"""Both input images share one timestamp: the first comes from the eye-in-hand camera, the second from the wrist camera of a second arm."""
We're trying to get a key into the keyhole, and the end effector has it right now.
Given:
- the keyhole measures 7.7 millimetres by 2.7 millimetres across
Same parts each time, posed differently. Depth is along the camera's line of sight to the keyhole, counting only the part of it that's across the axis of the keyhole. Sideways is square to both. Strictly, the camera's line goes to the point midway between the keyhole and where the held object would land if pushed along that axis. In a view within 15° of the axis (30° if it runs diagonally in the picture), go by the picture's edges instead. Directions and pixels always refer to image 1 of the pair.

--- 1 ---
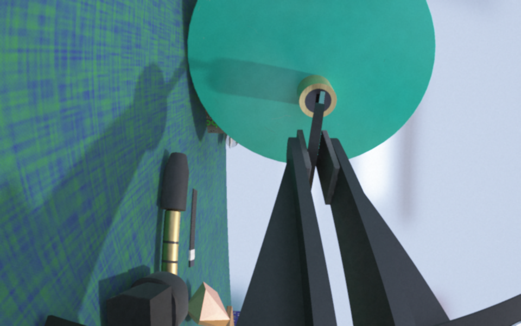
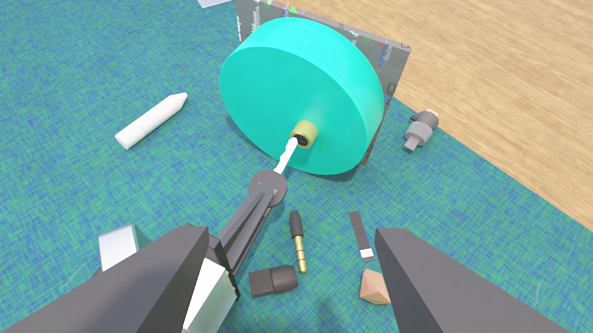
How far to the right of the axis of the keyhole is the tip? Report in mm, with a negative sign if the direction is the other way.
3.0
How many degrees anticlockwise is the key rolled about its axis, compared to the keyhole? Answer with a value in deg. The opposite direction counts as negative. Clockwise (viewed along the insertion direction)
1
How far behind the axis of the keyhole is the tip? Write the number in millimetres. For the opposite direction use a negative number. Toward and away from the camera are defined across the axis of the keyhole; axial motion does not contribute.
-3.0

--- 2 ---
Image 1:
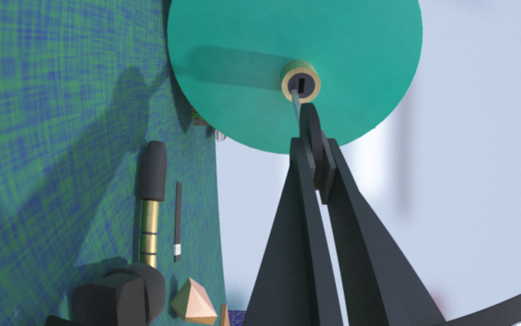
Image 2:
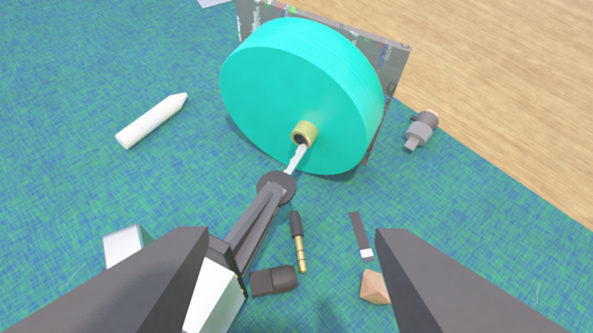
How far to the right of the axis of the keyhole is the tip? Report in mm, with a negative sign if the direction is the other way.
-4.5
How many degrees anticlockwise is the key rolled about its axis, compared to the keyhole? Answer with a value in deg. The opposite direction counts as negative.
4
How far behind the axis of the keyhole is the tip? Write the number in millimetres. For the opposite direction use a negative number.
2.2

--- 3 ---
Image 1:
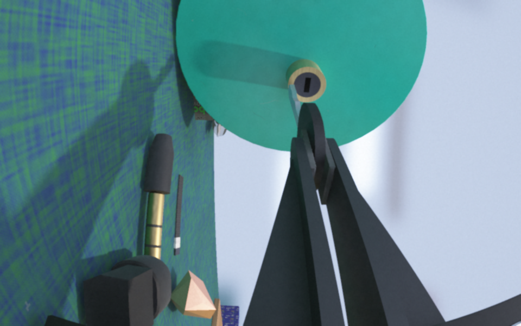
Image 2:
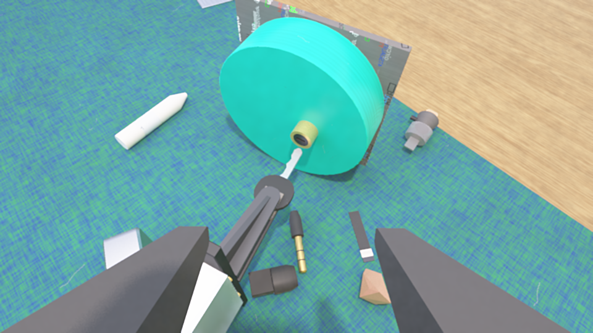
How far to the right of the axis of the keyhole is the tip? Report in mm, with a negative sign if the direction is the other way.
-7.8
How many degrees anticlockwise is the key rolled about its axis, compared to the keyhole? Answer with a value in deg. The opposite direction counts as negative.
2
